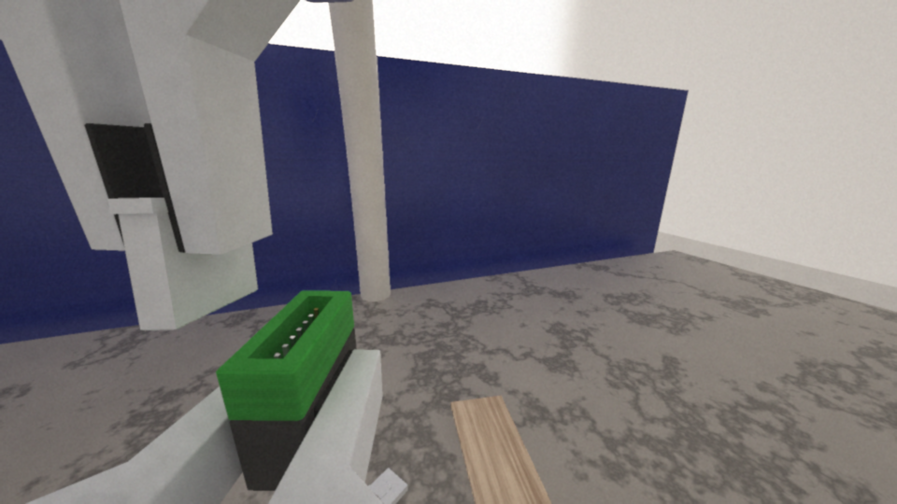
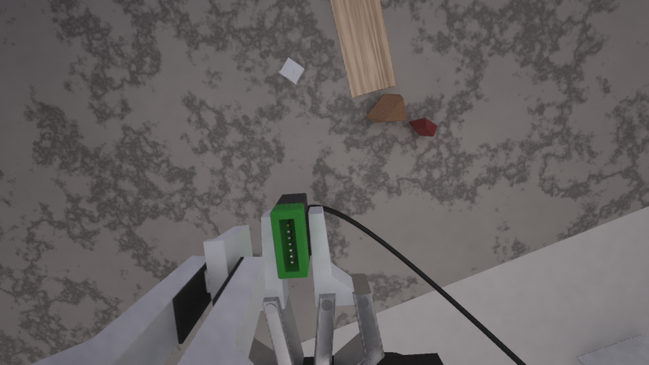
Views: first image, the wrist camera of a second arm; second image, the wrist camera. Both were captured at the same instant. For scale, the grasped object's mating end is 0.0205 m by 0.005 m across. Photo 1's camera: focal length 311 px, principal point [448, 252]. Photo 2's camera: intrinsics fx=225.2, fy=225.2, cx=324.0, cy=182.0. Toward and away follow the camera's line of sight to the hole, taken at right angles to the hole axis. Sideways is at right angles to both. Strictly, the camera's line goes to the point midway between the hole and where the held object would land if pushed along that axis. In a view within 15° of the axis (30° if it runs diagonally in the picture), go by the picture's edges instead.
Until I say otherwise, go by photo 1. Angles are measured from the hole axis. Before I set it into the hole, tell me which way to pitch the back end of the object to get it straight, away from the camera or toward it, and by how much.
Toward the camera by 8°
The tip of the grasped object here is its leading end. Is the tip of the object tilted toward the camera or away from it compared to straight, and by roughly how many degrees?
Toward the camera, 8°
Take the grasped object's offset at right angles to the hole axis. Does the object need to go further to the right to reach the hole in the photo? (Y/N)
Y
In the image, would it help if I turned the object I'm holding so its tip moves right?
Yes
